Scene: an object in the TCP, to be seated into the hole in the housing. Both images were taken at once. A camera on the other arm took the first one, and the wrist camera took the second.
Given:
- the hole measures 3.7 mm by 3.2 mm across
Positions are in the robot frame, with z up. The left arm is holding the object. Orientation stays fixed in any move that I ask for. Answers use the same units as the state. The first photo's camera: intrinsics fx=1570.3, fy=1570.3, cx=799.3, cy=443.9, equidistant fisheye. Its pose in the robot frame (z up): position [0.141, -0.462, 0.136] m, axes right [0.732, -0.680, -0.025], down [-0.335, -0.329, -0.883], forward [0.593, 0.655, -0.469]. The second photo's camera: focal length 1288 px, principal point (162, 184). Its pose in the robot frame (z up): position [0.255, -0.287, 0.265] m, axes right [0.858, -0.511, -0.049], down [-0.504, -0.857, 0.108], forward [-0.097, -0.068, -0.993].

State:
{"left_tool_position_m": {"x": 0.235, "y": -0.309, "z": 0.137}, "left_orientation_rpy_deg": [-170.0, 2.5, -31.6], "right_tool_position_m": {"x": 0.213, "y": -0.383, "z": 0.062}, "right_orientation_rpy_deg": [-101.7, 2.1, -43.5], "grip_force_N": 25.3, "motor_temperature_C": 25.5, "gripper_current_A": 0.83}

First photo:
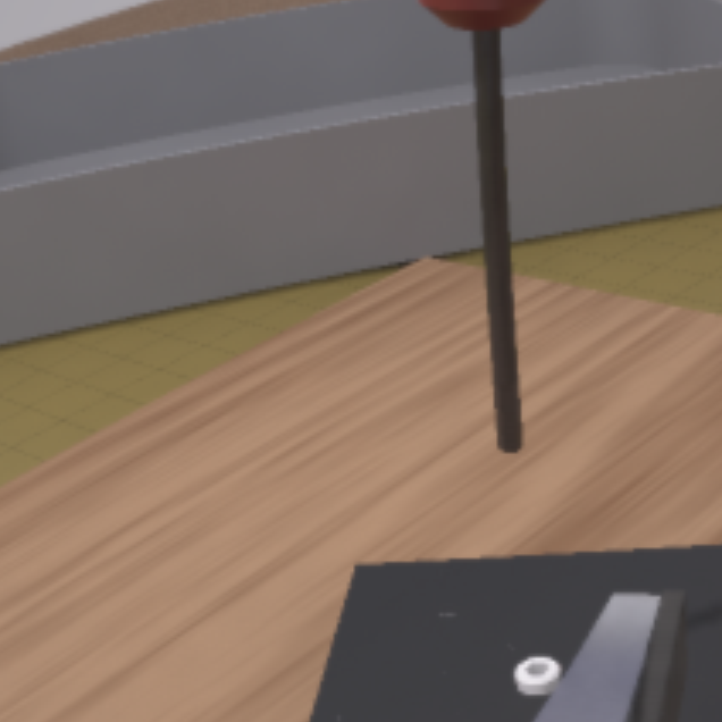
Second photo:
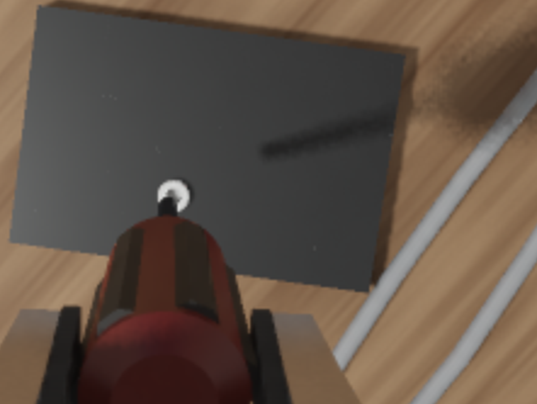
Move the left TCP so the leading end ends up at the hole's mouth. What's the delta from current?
{"x": -0.002, "y": -0.002, "z": -0.033}

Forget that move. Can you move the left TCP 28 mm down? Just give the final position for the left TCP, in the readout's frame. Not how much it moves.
{"x": 0.235, "y": -0.309, "z": 0.109}
